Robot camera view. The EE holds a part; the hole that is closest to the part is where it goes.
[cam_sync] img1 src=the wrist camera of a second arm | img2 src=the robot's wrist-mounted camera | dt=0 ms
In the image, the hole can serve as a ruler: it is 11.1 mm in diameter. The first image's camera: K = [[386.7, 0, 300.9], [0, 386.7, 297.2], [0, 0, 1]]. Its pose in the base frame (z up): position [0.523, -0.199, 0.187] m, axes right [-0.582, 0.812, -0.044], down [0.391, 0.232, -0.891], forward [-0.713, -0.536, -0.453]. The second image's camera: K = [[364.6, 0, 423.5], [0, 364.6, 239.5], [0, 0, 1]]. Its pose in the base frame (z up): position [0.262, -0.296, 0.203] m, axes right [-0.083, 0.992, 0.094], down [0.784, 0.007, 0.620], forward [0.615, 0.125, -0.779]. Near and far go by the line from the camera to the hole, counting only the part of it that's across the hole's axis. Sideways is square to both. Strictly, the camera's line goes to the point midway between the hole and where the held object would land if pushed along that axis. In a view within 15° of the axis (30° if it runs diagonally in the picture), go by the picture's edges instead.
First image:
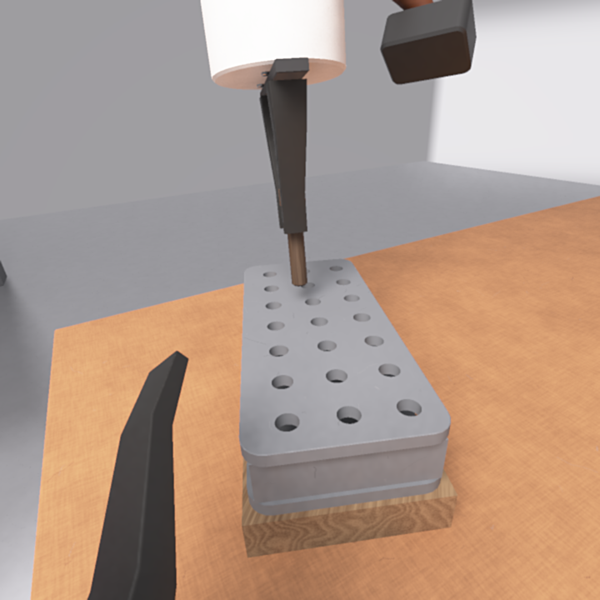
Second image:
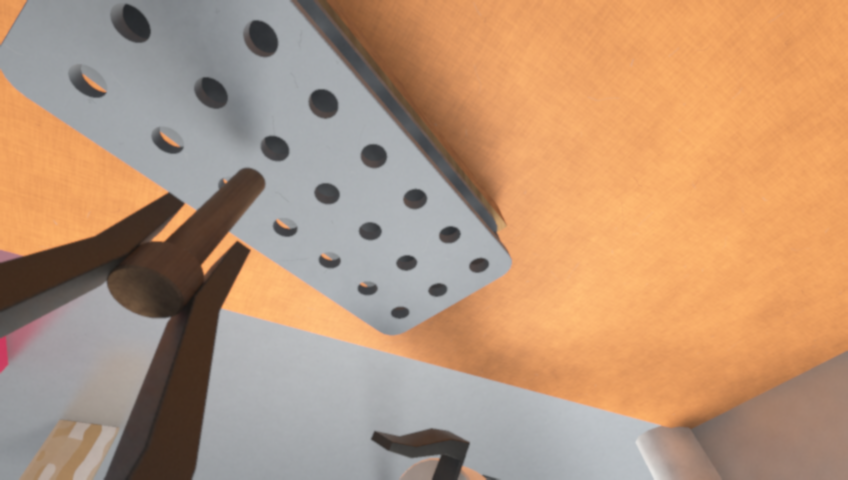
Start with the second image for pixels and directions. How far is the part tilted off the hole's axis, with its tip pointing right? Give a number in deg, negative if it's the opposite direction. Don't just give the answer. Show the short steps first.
Tip at (252, 179)
50 mm back along its center line: (177, 259)
If it were straight, that would be at (201, 270)
The difference has a component of 26.8 px left
At about 4.3 px/mm, that's 26.8 / 4.3 = 6.2 mm
Its back end leans asin(6.2 / 50) = 7° that way, so its tip points right
Answer: +7
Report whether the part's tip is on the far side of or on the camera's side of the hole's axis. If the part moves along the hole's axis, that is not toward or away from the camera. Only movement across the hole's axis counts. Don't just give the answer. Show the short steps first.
The second image: tip at (252, 179), hole at (275, 148)
The first image: tip at (299, 284), hole at (312, 301)
Let g be the gap along the axis, d the offset away from the second image's camera, and s the offset to the right in the second image
s ≈ -1.9 mm
In the second image it looks 14.2 mm out along the axis: 0.48 g + 0.88 d + 0.01 s = 14.2
In the first image it looks 12.0 mm out along the axis: 0.89 g - 0.18 d - 0.43 s = 12.0
Solving: g = 14.3 mm, d = 8.4 mm
Answer: far side
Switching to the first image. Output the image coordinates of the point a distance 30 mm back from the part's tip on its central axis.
(296, 240)
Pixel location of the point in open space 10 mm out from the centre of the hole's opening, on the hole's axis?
(312, 288)
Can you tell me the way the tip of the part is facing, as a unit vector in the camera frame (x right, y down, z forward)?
[0.08, 0.94, 0.34]
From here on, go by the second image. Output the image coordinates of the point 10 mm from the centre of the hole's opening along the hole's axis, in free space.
(269, 160)
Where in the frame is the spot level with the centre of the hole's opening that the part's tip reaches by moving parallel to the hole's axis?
(262, 162)
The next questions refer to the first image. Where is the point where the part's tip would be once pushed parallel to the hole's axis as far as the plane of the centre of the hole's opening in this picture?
(300, 303)
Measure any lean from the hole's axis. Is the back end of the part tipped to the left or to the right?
left
